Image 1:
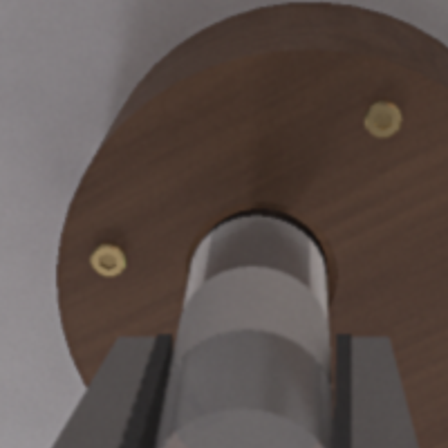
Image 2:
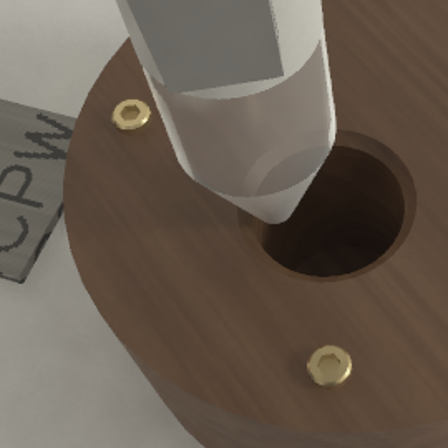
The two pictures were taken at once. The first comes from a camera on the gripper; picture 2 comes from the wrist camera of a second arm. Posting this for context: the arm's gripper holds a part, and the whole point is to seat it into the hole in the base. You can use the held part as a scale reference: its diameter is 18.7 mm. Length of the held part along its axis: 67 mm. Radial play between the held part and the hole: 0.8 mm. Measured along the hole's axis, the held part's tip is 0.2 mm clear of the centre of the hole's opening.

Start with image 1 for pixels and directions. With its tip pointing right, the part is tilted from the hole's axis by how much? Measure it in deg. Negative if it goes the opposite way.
-2
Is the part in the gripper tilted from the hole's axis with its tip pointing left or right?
Left
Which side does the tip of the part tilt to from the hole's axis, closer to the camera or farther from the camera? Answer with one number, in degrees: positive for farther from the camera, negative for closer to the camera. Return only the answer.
0
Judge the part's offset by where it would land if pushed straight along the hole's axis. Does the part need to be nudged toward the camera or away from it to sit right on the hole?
Away from it
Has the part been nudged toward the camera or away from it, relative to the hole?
Toward it
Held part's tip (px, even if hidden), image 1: (261, 233)
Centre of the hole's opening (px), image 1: (261, 274)
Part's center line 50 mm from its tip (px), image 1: (249, 402)
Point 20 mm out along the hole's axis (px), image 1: (254, 332)
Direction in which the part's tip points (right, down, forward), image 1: [-0.04, -0.50, 0.86]
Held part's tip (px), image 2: (275, 208)
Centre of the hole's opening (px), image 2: (327, 202)
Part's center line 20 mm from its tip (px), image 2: (250, 111)
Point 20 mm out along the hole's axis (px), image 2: (310, 108)
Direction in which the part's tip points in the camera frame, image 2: [0.01, 0.51, 0.86]
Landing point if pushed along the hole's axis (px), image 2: (275, 209)
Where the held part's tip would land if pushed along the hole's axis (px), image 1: (261, 233)
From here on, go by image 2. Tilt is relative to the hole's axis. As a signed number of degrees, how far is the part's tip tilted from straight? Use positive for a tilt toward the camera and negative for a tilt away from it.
+2°
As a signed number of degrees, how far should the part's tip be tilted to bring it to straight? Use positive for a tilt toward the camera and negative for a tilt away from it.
-2°
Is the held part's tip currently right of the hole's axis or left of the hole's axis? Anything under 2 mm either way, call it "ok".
Left
